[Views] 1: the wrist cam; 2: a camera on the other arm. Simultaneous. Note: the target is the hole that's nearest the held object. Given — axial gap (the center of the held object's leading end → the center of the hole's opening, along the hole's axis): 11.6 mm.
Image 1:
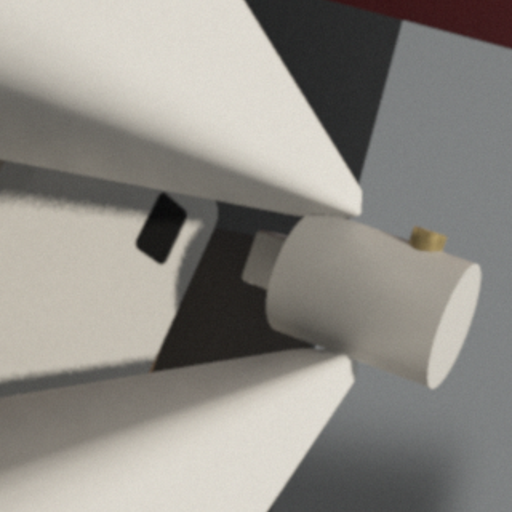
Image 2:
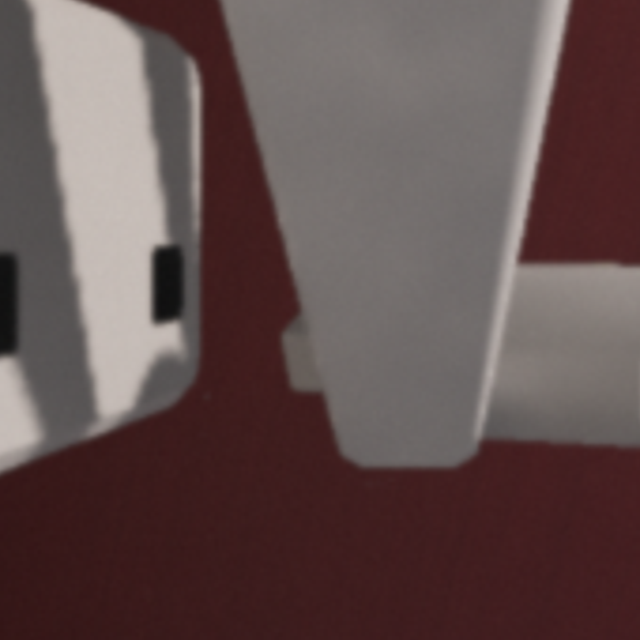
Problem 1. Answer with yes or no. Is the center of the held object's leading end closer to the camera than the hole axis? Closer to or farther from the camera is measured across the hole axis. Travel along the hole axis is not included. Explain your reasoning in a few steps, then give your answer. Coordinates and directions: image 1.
Image 1: tip at [261, 255], hole at [162, 228]
Image 2: tip at [304, 342], hole at [167, 284]
Let g be the gap along the axis, d the offset away from image 1's camera, and s the offset downward in image 1
s ≈ 2.0 mm
In image 1 it looks 11.8 mm out along the axis: 0.8 g + 0.6 d - 0.01 s = 11.8
In image 2 it looks 4.7 mm across the axis (down is positive): 0.91 d + 0.43 s = 4.7
Solving: g = 11.6 mm, d = 4.2 mm
Final answer: No

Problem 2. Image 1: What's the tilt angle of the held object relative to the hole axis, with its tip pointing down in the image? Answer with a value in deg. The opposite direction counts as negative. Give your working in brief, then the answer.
Tip at [261, 255]
30 mm back along its center line: [453, 325]
If it were straight, that would be at [468, 283]
The difference has a component of 43.2 px down in the image
At about 7.24 px/mm, that's 43.2 / 7.24 = 6.0 mm
Its rear end leans asin(6.0 / 30) = 12° that way, so its tip points up in the image
Final answer: -12

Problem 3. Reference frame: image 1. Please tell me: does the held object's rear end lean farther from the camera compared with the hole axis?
No

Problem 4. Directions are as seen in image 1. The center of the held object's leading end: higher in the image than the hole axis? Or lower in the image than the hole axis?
Lower

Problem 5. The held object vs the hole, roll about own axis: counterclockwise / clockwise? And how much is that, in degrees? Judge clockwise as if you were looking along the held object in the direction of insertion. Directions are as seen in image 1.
Counterclockwise, 24°

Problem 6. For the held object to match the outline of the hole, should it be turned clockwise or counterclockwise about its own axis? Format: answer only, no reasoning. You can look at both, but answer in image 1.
Clockwise
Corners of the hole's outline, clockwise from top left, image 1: [161, 190], [188, 213], [163, 266], [133, 245]
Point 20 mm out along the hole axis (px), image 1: [305, 247]
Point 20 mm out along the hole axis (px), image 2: [405, 285]
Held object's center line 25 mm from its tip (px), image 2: [601, 352]
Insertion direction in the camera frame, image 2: [-0.99, 0.00, 0.14]
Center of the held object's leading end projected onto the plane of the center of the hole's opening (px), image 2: [166, 340]
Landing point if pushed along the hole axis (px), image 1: [182, 245]
